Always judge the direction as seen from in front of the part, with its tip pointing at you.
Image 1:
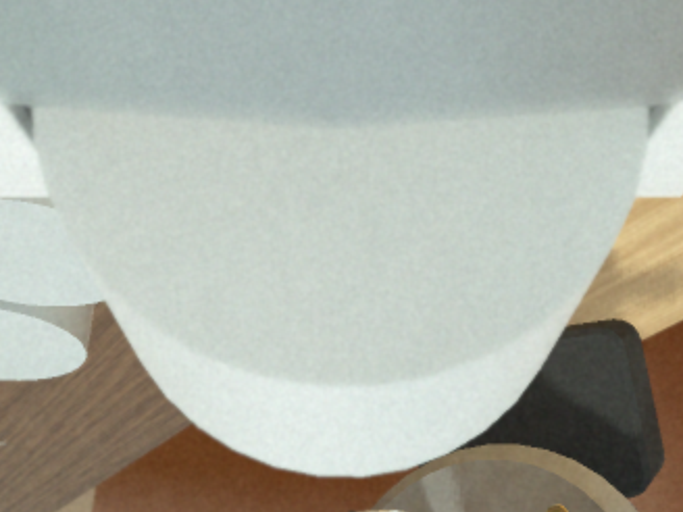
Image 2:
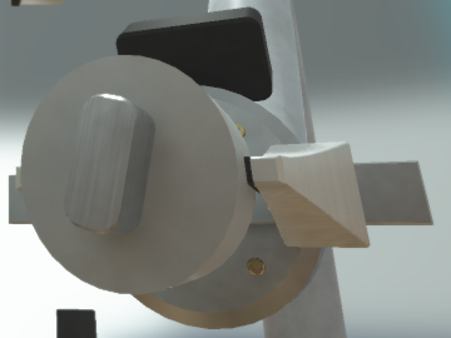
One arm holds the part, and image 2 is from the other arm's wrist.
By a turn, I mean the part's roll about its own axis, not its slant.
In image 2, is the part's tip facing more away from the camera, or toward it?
Toward

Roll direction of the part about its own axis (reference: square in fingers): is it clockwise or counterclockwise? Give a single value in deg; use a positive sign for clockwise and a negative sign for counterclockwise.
+15
